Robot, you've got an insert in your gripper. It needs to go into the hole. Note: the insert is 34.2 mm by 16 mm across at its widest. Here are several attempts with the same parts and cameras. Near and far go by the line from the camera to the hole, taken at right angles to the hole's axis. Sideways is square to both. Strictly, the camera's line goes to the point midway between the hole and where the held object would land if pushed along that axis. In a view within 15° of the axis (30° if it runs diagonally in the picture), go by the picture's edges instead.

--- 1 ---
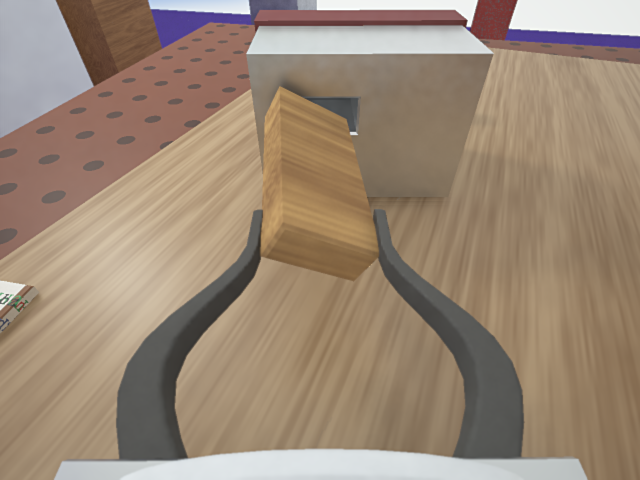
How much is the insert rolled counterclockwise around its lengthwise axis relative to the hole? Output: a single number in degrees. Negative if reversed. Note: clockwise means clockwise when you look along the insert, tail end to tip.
-29
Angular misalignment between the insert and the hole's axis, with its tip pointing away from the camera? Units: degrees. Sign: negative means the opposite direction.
-4
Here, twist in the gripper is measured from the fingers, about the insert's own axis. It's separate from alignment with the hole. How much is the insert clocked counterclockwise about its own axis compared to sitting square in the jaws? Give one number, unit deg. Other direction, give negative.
-30
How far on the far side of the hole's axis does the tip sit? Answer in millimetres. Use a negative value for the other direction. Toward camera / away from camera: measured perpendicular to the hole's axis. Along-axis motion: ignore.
-1.2
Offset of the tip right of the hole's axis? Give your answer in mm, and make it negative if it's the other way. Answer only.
-6.7
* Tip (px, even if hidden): x=306, y=116
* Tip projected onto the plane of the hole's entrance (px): x=306, y=113

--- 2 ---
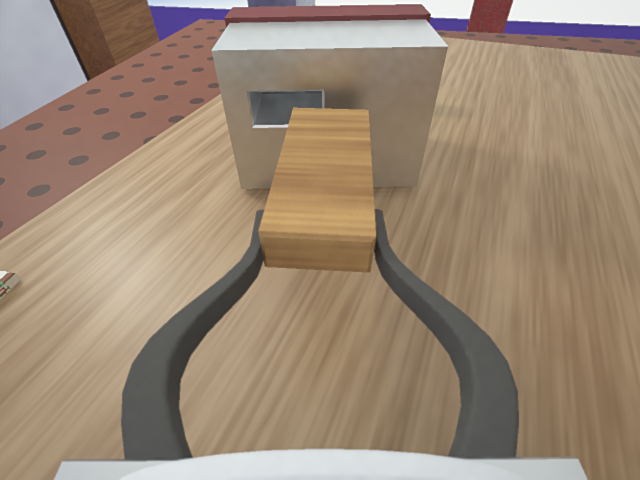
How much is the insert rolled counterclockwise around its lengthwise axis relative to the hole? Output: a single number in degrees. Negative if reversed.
-1
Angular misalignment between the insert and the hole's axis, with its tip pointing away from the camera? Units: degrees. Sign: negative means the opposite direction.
0
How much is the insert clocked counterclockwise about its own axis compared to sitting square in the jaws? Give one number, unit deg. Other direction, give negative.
0
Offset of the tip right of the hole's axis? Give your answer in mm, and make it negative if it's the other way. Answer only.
21.3
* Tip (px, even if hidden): x=330, y=124
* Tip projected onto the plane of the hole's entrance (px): x=329, y=112

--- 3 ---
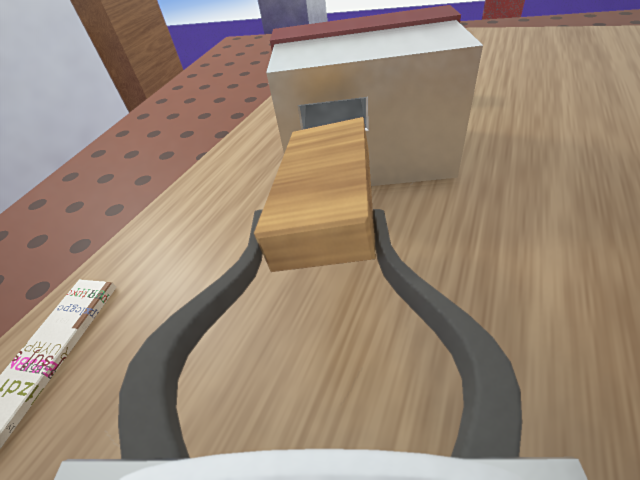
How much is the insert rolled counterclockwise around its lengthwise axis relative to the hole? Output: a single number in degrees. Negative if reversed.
7
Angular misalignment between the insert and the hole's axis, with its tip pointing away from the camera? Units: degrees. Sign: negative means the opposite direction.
7
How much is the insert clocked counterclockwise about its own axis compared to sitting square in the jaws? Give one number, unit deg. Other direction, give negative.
13
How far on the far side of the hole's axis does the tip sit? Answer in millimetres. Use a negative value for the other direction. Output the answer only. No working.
-1.4
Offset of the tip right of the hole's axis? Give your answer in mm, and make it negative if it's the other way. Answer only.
-2.1
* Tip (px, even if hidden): x=331, y=139
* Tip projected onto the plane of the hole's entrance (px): x=329, y=115

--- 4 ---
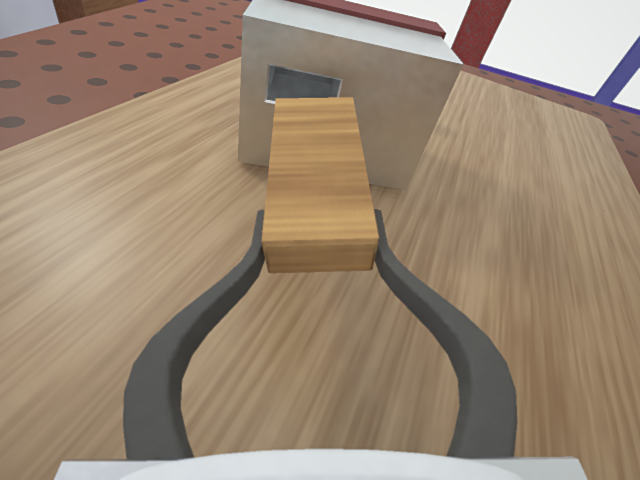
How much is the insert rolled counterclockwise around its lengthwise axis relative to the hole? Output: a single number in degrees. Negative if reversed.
11
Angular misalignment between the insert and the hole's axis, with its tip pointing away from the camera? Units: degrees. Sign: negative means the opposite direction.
-5
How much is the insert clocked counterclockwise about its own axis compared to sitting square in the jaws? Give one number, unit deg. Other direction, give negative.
0
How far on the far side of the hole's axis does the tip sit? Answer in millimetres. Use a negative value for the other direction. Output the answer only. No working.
0.9
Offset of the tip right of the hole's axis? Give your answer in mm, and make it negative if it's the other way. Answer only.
6.4
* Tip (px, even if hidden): x=314, y=113
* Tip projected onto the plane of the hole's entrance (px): x=315, y=94

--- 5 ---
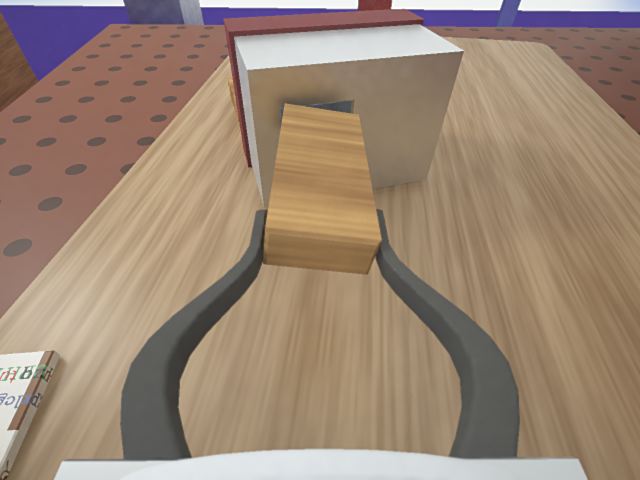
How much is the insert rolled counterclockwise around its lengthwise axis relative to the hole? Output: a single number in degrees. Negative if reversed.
-8
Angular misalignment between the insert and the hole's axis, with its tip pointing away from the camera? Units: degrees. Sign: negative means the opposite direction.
9
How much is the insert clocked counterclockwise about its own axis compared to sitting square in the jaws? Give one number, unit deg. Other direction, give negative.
-9
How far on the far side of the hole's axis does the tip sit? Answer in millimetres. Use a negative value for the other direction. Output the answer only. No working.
-2.7
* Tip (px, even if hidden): x=319, y=124
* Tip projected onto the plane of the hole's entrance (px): x=315, y=117
